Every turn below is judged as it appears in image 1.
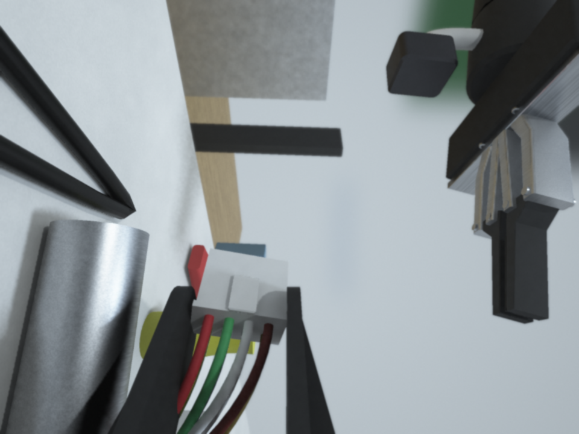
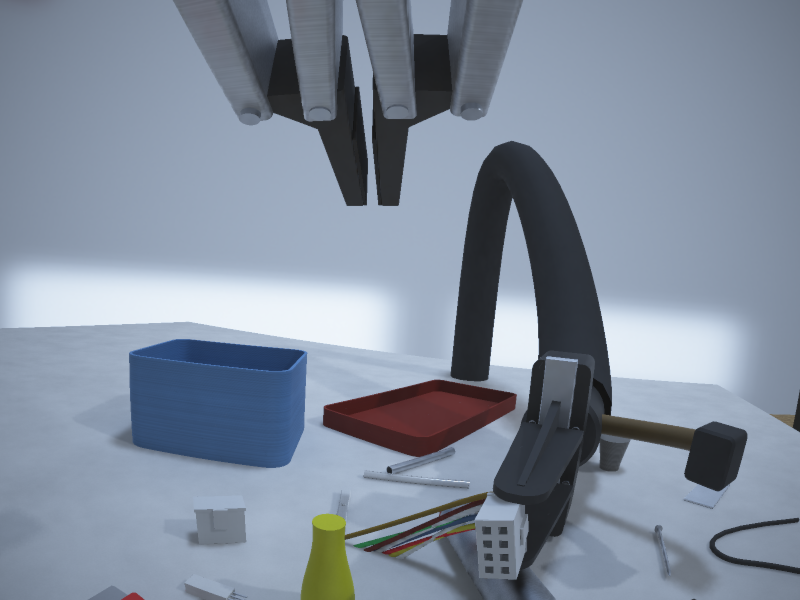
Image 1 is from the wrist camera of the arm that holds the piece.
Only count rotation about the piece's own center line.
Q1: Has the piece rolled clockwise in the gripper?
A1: yes
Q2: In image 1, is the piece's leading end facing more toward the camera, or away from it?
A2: away
